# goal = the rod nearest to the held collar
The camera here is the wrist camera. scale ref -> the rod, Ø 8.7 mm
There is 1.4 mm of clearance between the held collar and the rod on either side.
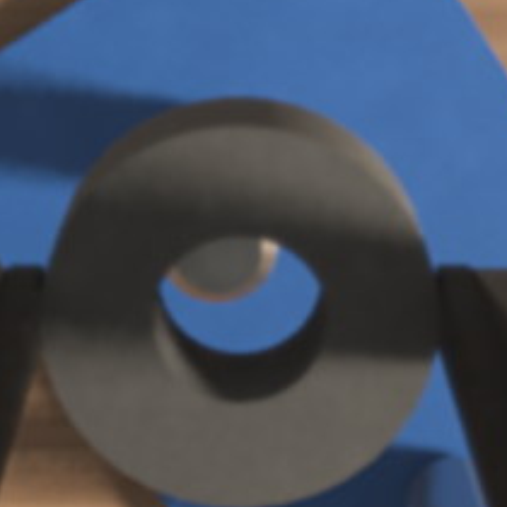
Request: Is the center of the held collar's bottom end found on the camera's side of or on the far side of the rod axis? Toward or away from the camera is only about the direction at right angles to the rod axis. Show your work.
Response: Leading end at (239, 275), rod at (217, 250)
Gap along the axis ≈ 0.7 mm
Pushed straight on, it lands at (240, 272)
Its miss has a component of 21.1 px away from the camera
Scale that way ≈ 13.54 px/mm
Offset = 21.1 / 13.54 = 1.6 mm
So: far side
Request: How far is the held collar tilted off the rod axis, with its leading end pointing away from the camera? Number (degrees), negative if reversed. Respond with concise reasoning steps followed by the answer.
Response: If it were straight, the held collar would be seen about 20° from end-on
It's seen about 22° from end-on
Its rear end leans 22 - 20 = 2° away from the camera, so its leading end points towards the camera
So: -2
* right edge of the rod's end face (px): (262, 252)
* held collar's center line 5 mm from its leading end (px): (239, 305)
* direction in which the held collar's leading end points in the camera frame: [0.00, -0.13, 0.99]
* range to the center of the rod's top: 10.6 cm
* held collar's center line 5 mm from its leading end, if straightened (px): (239, 302)
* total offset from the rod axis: 2.3 mm
